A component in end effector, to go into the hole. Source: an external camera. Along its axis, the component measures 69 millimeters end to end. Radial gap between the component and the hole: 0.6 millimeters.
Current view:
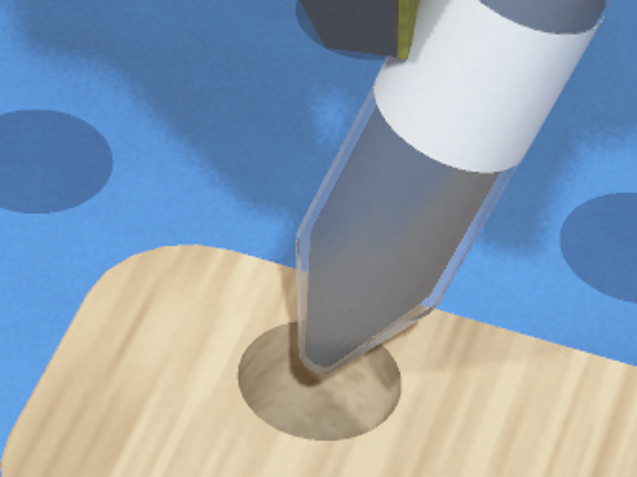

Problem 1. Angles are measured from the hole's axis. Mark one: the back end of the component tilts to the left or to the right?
right

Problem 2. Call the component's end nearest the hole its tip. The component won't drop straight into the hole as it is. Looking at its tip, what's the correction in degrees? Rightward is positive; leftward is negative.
+17°

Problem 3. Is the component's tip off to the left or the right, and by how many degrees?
The left, 17°

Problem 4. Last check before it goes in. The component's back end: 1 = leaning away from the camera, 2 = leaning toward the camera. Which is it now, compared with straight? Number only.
1

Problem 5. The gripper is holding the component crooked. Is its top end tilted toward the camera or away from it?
away

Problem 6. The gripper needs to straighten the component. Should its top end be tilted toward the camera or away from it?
toward
